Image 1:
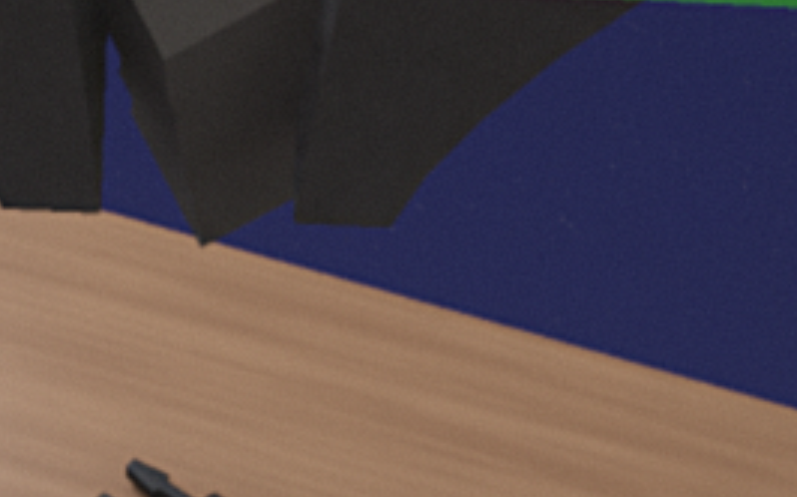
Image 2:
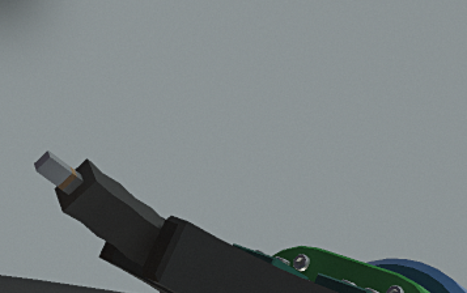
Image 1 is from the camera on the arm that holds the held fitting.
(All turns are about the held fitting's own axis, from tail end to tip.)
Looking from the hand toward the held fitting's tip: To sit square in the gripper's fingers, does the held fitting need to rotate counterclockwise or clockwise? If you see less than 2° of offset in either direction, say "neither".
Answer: clockwise
